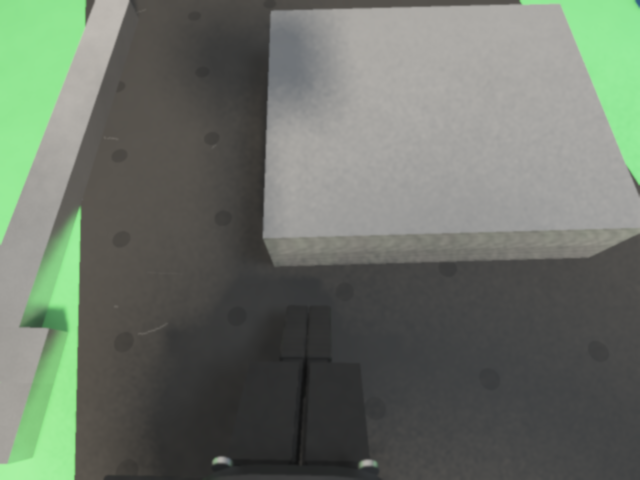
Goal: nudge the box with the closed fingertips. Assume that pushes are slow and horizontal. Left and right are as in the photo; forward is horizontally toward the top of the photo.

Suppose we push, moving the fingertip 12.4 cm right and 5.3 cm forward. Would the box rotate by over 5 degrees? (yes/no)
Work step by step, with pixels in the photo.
The push goes from [309, 325] to [566, 213].
In the photo, it goes mostly right.
The center of mass is at [423, 129]. Projected to the push's height, it's at [421, 135].
The push's line passes below the center of mass.
Pushing right, below the center of mass, turns it counterclockwise.
Answer: yes
